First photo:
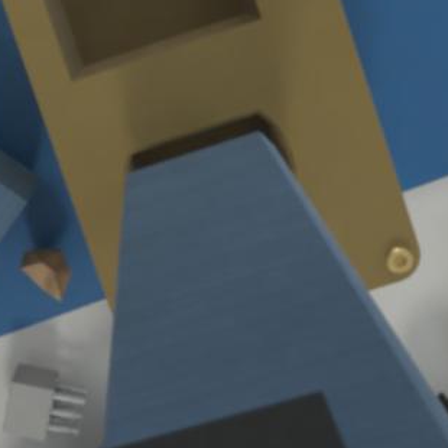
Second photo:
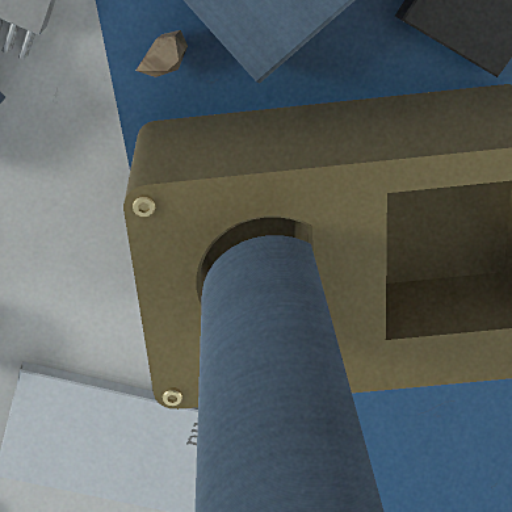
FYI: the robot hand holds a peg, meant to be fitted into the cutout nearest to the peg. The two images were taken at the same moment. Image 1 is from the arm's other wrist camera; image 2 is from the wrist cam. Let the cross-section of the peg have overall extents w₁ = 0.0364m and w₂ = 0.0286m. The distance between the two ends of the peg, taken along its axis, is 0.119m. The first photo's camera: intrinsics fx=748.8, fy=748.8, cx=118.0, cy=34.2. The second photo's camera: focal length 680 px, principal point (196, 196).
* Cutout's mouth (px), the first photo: (209, 180)
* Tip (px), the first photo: (207, 196)
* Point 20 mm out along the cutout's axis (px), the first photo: (216, 206)
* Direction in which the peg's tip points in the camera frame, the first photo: [0.04, -0.12, 0.99]
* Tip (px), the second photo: (272, 298)
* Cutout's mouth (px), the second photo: (269, 281)
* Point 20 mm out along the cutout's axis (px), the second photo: (278, 323)
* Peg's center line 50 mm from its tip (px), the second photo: (292, 441)
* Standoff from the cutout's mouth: 10 mm
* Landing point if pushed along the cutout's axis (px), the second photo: (268, 277)
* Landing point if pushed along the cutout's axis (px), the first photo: (204, 183)
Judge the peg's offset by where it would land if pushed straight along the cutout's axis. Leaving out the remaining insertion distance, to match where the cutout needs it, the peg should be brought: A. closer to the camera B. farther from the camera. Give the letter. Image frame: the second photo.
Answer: B
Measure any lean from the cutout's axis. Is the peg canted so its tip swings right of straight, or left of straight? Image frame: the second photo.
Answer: Right
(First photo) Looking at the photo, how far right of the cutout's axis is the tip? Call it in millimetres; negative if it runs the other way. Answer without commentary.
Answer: -1
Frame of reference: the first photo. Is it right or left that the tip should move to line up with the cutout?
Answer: Right
